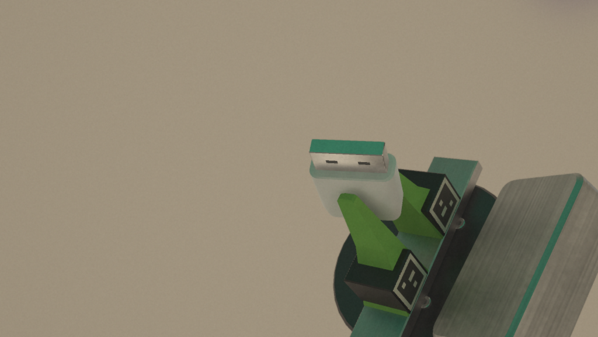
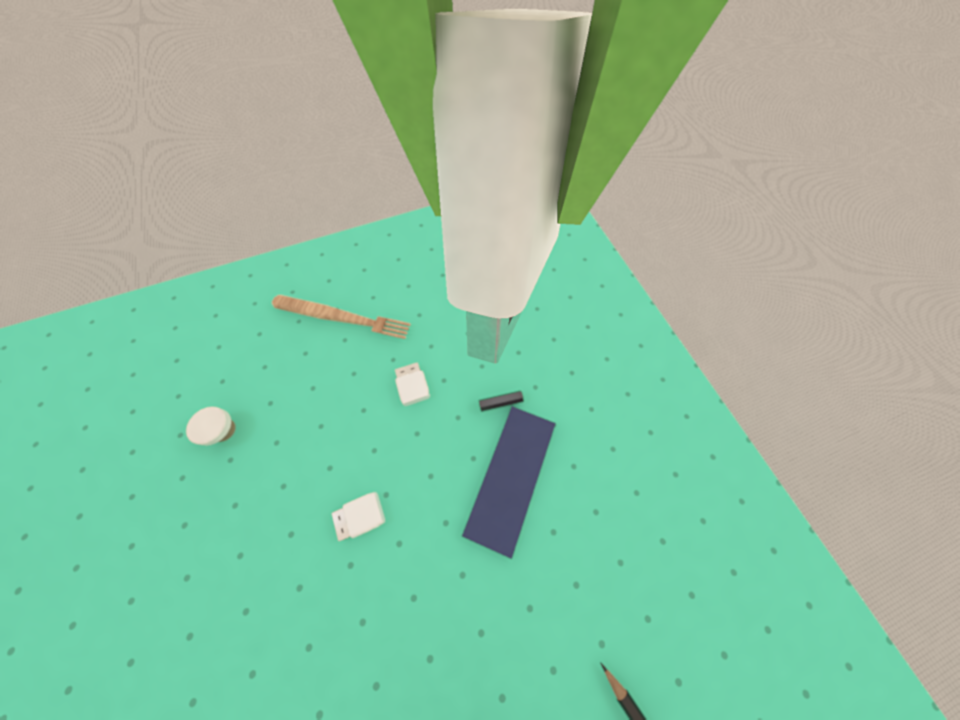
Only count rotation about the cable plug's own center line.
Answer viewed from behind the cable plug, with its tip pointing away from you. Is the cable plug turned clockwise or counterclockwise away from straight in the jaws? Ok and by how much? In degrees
Clockwise, 16 degrees
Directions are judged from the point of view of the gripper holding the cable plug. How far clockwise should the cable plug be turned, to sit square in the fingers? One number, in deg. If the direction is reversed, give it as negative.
-16
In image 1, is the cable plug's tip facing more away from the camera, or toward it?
Toward
